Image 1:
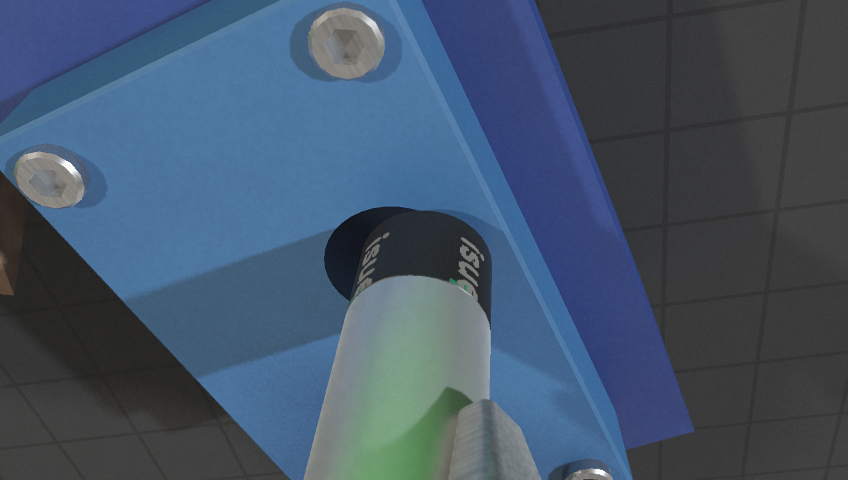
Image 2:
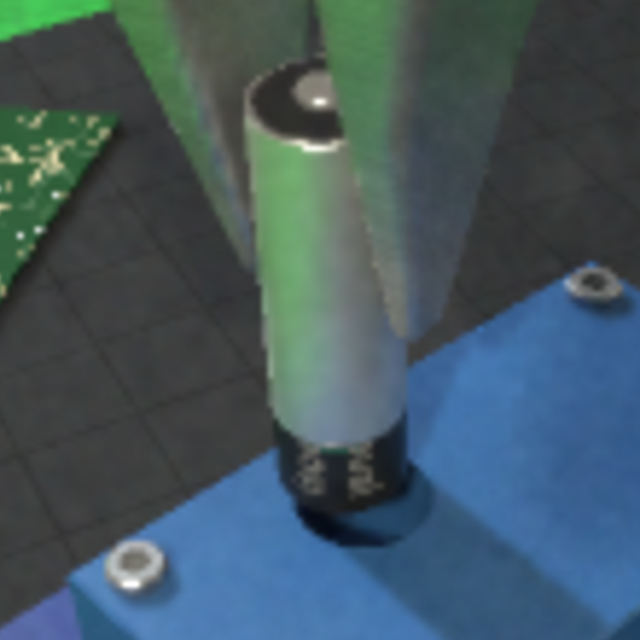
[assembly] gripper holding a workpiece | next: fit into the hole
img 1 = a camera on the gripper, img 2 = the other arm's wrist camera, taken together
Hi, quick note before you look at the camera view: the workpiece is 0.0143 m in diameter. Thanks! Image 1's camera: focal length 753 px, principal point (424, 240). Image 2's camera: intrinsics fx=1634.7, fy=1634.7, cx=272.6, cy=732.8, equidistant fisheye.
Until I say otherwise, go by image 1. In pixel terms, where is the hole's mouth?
(393, 263)

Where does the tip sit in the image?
(426, 262)

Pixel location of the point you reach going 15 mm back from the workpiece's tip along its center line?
(413, 360)

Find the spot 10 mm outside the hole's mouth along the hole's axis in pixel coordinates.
(389, 324)

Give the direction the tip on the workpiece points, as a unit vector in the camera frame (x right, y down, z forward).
[0.09, -0.58, 0.81]

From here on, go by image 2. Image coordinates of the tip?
(342, 467)

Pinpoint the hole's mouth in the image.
(363, 497)

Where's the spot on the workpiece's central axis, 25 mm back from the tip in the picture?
(334, 301)

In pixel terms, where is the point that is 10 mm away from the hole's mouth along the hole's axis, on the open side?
(361, 430)

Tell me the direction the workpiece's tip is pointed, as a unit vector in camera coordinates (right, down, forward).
[0.06, 0.54, 0.84]

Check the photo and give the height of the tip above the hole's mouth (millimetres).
1.6

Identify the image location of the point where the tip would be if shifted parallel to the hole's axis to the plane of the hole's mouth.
(342, 477)

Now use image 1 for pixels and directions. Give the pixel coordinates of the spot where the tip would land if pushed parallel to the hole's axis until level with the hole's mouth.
(426, 254)

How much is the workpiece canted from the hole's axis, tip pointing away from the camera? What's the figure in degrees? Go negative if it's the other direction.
1

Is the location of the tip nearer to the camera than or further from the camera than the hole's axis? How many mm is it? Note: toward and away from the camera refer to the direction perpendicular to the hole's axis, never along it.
1.4 mm nearer

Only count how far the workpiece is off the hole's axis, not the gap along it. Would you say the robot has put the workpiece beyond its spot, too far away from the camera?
No

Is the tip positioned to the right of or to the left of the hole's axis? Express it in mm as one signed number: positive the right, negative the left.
3.7

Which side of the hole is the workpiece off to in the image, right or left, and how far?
Right, 3.7 mm

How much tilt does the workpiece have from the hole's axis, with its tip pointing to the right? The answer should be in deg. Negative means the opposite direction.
5

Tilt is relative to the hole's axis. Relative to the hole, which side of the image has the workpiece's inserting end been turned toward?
Right
